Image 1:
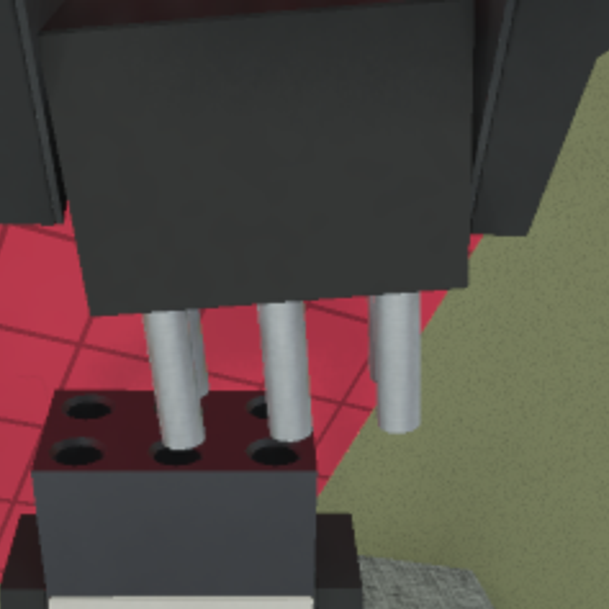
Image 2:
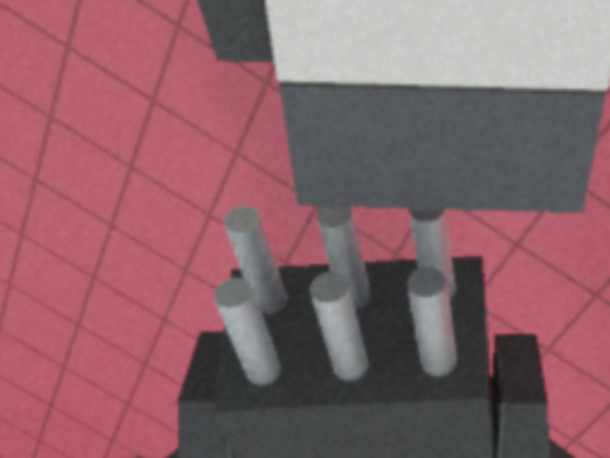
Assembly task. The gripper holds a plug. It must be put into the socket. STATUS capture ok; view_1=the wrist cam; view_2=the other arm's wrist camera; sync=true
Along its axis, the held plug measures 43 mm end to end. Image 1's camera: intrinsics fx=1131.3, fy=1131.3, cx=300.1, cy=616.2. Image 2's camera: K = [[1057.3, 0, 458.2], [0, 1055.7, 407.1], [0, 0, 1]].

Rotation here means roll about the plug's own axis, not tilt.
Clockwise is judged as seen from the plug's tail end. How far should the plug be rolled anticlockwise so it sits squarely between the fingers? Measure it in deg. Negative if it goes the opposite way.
0
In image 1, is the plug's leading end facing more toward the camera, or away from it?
Away
